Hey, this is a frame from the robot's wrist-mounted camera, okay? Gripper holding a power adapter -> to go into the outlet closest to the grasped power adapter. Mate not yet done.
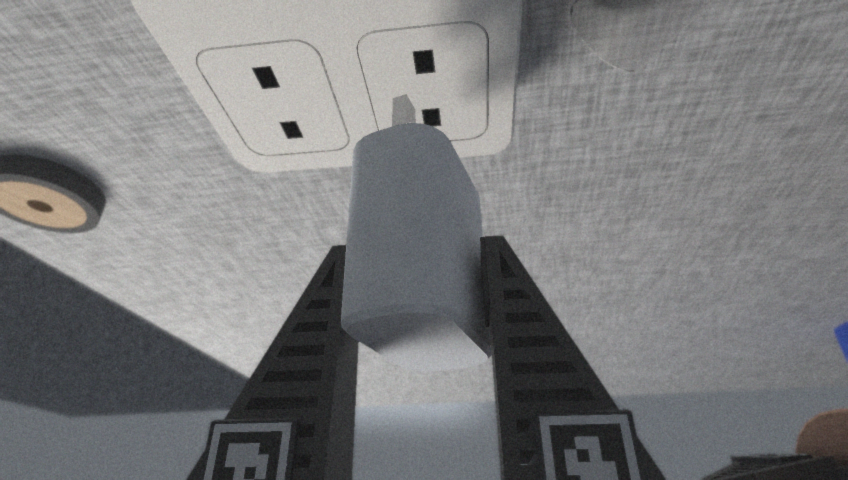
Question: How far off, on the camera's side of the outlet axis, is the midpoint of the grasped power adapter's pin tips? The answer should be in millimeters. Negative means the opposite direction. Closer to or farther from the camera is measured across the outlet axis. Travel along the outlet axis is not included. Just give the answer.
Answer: 0
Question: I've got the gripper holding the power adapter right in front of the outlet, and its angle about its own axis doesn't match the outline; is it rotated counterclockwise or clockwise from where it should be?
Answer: It's rotated 16° counterclockwise from where it should be.
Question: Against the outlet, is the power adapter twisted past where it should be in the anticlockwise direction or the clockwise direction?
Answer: anticlockwise
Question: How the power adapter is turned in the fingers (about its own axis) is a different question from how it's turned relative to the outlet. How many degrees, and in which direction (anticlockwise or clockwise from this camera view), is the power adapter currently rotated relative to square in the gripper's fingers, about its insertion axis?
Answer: 16°, anticlockwise
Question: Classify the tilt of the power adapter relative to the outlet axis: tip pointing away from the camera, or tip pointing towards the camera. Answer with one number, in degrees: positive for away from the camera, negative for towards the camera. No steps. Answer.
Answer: -1
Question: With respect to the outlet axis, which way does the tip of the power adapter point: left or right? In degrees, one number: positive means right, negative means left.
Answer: 0
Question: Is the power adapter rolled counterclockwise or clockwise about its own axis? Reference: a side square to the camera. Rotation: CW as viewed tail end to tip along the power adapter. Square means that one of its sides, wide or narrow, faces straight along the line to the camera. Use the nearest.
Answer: counterclockwise
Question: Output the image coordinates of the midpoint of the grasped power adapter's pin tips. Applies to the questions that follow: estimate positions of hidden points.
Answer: [419, 128]
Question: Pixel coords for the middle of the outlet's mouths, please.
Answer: [428, 91]
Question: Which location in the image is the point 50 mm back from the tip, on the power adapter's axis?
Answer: [422, 287]
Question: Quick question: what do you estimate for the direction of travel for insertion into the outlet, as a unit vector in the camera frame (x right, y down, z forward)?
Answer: [0.00, -0.86, 0.51]
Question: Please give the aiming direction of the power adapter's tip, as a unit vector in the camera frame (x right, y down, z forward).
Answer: [-0.01, -0.87, 0.49]
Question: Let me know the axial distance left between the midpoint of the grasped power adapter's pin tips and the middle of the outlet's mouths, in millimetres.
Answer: 15 mm
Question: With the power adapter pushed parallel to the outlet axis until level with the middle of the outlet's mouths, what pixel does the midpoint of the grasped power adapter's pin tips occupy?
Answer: [419, 91]
